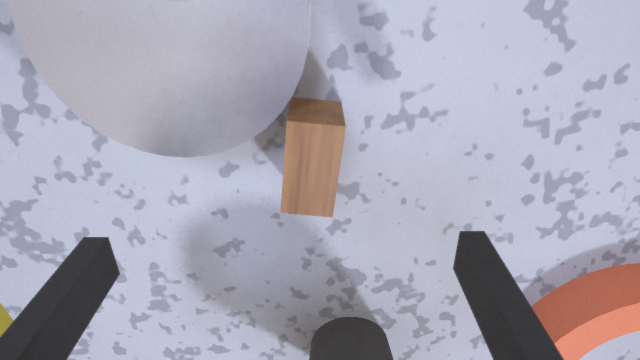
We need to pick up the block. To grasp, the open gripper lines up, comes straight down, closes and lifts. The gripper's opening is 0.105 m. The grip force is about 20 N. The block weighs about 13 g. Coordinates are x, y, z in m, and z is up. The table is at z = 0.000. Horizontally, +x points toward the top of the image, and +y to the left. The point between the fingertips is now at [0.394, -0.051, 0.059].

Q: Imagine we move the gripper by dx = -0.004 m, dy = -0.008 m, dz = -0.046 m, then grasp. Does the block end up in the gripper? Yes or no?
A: Yes
